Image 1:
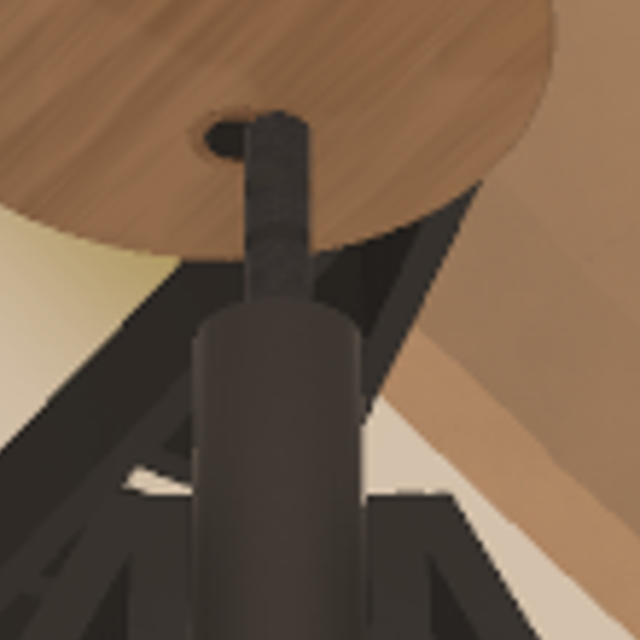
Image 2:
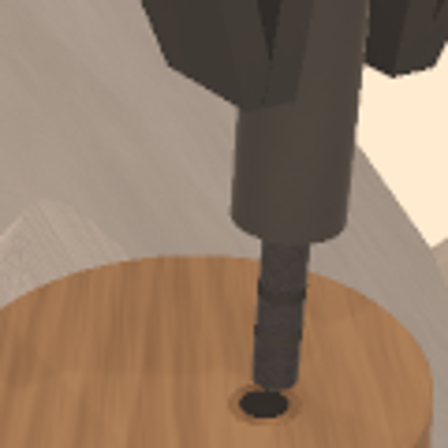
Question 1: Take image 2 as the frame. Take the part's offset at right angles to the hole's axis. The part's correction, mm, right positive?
-0.7 mm
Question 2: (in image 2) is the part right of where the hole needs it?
yes
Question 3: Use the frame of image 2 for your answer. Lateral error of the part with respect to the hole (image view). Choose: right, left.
Right
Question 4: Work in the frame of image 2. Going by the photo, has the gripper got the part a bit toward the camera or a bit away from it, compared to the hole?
A bit away from the camera, 2.6 mm.
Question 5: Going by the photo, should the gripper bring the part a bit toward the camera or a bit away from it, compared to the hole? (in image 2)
A bit toward the camera, 2.6 mm.
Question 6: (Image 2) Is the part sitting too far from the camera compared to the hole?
Yes
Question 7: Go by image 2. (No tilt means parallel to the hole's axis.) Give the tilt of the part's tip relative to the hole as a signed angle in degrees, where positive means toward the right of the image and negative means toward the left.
-4°
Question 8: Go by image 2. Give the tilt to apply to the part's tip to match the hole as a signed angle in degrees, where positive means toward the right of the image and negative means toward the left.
+4°
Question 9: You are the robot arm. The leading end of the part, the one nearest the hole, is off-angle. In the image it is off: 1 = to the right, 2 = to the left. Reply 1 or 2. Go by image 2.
2
